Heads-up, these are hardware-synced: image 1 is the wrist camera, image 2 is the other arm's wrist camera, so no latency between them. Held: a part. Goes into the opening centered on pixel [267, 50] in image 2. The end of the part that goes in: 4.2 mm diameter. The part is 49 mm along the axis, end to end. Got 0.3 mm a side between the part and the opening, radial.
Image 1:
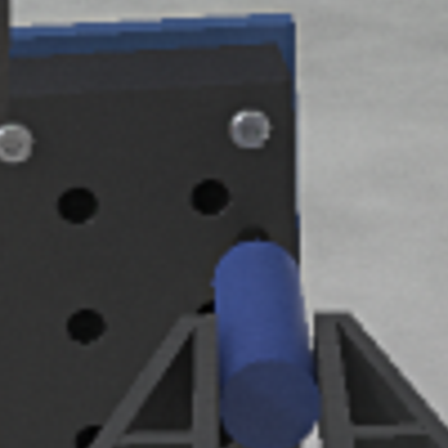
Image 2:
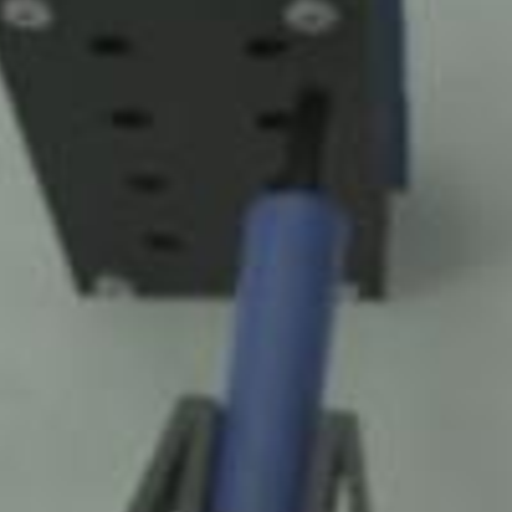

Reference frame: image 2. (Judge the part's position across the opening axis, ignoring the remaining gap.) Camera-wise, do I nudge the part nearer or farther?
nearer
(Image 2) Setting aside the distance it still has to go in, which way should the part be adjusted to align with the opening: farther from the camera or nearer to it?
Nearer
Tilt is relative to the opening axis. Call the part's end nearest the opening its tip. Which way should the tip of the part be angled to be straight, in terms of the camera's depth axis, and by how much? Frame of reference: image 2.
Toward the camera, 2°
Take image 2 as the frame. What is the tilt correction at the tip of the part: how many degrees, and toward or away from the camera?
2° toward the camera
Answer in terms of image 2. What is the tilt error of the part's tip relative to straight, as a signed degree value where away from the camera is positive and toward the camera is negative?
+2°
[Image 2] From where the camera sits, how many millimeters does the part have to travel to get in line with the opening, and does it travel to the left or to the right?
5.1 mm, to the left
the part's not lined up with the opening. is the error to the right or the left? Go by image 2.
to the right
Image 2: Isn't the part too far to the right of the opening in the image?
Yes
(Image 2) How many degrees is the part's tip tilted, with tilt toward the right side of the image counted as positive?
4°
